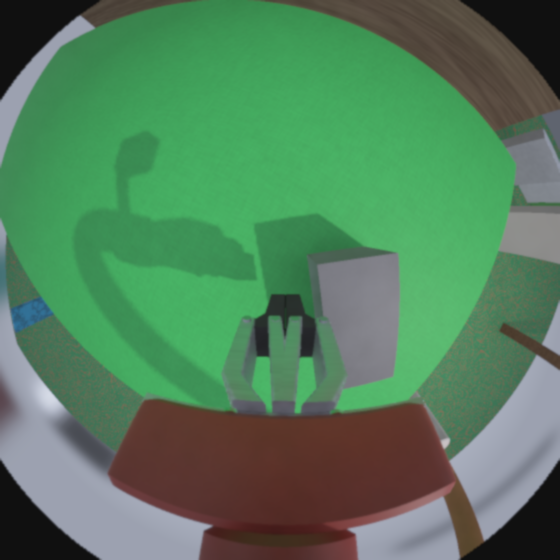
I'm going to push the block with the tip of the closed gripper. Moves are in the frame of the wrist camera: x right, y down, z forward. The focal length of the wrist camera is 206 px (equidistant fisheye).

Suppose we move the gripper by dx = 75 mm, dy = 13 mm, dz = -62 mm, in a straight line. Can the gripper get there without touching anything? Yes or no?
No

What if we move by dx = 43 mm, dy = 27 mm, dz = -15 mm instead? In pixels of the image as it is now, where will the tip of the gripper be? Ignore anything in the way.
(349, 348)

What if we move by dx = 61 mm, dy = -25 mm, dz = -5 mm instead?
(371, 272)
